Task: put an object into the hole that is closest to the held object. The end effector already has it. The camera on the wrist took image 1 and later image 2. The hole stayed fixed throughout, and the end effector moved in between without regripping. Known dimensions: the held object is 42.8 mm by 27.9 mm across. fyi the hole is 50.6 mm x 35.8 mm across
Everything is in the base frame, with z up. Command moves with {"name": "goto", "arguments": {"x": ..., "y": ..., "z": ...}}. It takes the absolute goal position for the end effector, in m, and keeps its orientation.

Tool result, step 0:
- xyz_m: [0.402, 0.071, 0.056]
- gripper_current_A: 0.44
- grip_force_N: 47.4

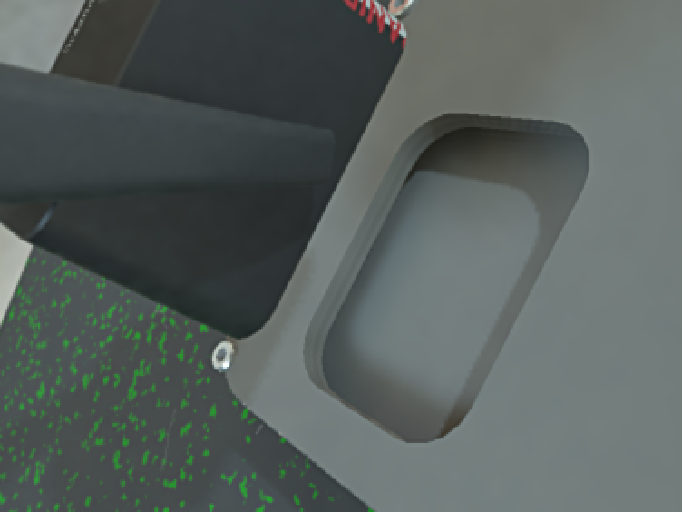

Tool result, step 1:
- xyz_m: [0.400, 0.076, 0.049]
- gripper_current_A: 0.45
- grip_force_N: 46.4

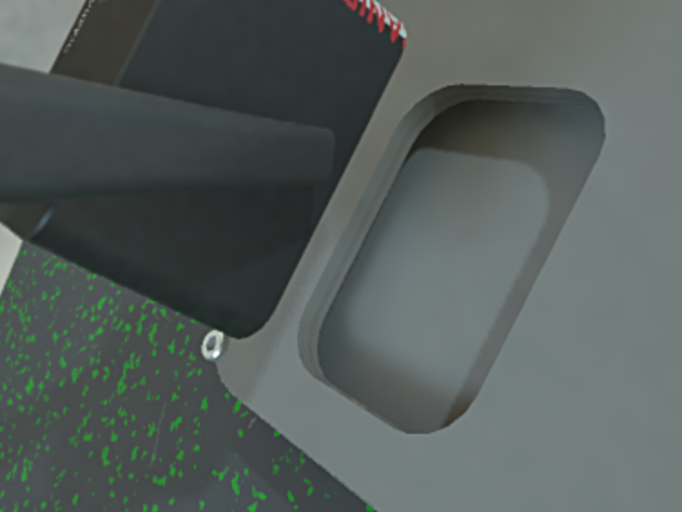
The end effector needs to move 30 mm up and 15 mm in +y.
{"name": "goto", "arguments": {"x": 0.400, "y": 0.091, "z": 0.079}}
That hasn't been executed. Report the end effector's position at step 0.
[0.402, 0.071, 0.056]
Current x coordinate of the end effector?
0.400 m
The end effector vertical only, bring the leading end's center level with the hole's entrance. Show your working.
Now at [0.400, 0.076, 0.049]
Move by [0.000, 0.000, -0.026]
x: 0.400 + 0.000 = 0.400
y: 0.076 + 0.000 = 0.076
z: 0.049 - 0.026 = 0.023
=> {"name": "goto", "arguments": {"x": 0.400, "y": 0.076, "z": 0.023}}
